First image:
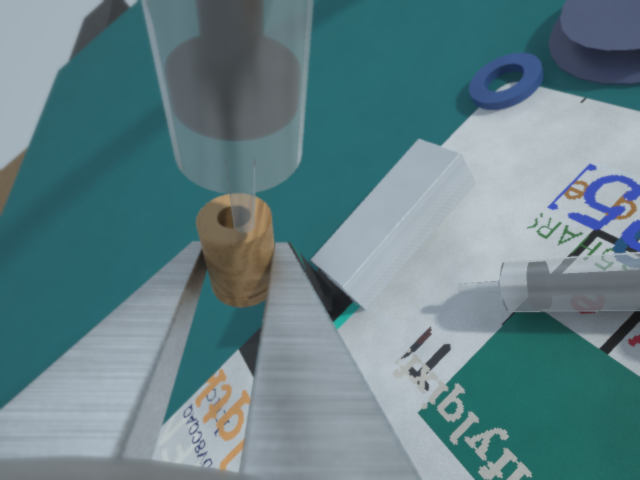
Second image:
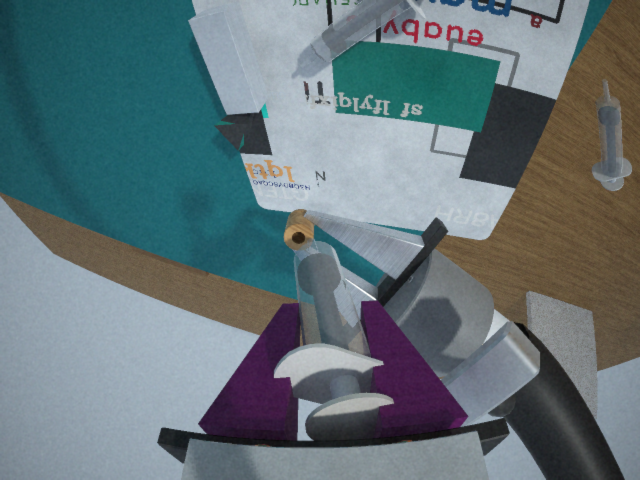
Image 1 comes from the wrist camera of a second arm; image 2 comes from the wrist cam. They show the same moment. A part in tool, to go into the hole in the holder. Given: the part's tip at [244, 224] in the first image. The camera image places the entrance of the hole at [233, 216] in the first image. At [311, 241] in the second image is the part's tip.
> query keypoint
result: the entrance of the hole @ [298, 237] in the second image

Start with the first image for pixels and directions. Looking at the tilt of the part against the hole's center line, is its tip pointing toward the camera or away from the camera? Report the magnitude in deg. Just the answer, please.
away, 7 degrees

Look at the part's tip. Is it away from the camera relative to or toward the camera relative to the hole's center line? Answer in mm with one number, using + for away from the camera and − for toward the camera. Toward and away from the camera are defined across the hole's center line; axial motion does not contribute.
-7.2

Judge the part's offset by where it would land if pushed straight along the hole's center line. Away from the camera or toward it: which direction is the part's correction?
Away from the camera.

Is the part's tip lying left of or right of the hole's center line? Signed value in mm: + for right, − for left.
+1.9

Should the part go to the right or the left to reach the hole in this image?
The left

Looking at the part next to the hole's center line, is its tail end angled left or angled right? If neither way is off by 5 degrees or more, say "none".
none

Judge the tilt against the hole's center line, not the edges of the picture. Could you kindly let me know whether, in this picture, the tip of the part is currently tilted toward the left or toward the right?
The tip is tilted toward the left.

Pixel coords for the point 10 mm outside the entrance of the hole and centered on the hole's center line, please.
[228, 182]

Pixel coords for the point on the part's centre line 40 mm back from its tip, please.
[233, 49]

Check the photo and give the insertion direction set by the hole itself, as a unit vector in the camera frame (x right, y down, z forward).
[-0.02, 0.70, 0.71]

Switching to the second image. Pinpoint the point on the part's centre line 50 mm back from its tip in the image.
[323, 294]

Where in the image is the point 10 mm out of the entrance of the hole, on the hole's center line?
[297, 246]

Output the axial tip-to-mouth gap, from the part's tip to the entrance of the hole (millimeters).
3.8 mm

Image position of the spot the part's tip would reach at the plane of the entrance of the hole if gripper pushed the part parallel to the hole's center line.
[311, 238]

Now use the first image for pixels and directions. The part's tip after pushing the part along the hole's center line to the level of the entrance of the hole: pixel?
[246, 237]
